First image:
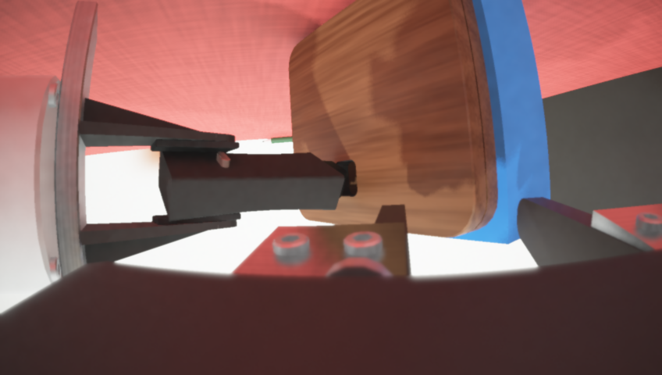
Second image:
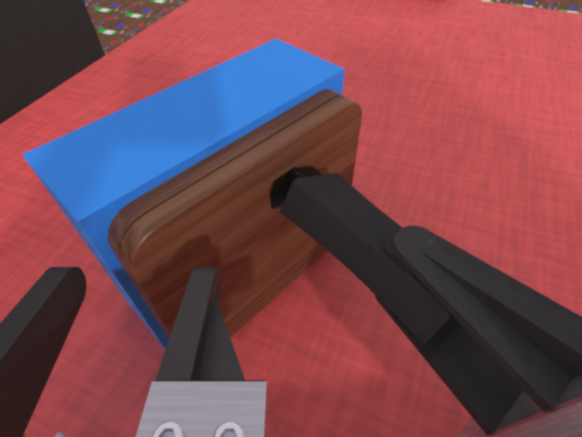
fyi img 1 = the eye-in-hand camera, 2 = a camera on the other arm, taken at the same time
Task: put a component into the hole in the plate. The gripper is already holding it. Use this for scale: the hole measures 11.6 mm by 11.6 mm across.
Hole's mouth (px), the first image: [345, 178]
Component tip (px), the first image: [335, 179]
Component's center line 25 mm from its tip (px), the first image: [272, 180]
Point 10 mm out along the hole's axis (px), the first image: [320, 180]
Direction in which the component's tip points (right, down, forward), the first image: [0.79, -0.02, 0.61]
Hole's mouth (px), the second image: [284, 188]
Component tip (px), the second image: [297, 181]
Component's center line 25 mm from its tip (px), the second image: [354, 229]
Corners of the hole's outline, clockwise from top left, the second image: [269, 184], [297, 165], [297, 192], [271, 210]
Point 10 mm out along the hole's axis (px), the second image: [307, 204]
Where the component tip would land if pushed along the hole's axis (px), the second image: [295, 180]
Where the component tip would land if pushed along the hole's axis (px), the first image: [337, 179]
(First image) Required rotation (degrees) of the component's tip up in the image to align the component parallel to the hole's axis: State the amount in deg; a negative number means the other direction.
+3
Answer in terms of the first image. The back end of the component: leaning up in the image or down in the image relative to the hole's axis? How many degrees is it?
3° up
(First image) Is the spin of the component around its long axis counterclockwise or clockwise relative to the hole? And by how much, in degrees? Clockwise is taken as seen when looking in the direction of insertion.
27° clockwise
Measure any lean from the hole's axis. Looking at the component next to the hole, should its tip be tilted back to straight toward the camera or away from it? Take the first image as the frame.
Its tip should be tilted back toward the camera.
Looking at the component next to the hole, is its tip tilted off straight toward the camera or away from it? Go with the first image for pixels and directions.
Its tip is tilted off away from the camera.
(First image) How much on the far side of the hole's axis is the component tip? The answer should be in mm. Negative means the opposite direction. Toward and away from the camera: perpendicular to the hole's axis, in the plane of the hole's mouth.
+5
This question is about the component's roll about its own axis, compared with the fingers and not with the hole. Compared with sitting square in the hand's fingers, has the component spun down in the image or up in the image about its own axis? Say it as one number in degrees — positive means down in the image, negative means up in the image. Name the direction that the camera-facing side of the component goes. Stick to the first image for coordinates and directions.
+27
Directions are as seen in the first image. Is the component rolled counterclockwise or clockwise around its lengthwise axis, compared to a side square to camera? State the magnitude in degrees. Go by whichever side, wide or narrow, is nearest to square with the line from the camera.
25° clockwise
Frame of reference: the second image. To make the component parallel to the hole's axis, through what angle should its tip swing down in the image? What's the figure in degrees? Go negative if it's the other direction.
+5
